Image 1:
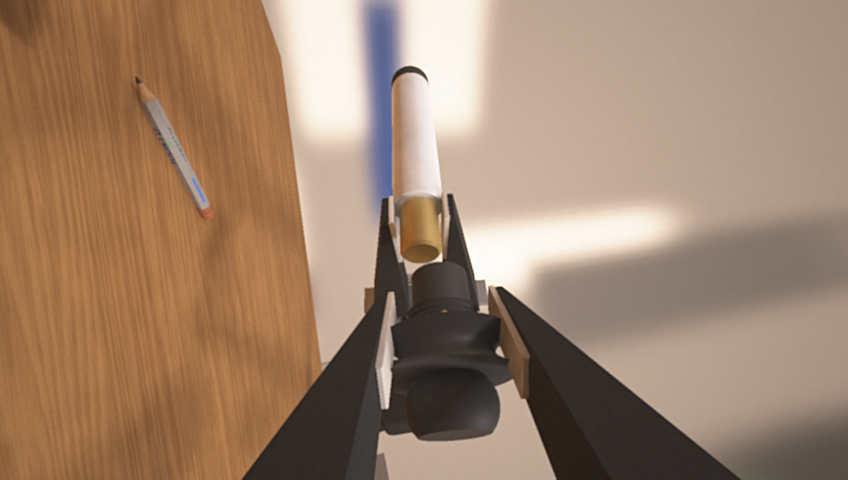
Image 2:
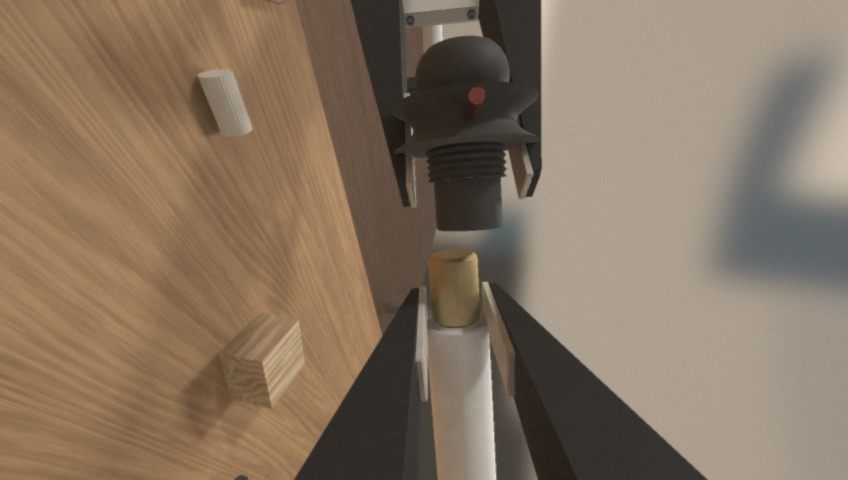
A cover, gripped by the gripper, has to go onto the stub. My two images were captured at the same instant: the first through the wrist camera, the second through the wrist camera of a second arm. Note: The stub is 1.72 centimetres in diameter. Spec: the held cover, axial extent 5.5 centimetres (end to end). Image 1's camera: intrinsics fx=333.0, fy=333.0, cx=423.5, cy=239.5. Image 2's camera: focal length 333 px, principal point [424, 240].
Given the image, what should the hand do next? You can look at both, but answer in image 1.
Swing the cover's rear end 2 deg farther from the camera, pivoting on its leading end. Move the cover 6.2 mm left and 3.1 mm closer to the camera. Then guide it straight on.
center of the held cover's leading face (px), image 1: [438, 276]
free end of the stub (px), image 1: [421, 254]
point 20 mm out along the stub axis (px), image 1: [424, 299]
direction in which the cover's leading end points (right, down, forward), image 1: [-0.06, -0.79, 0.61]
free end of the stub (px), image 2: [452, 253]
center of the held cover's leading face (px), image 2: [469, 227]
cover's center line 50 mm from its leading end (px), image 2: [460, 71]
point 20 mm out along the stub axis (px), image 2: [448, 196]
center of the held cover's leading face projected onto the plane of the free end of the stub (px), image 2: [470, 254]
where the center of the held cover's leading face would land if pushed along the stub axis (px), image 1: [436, 257]
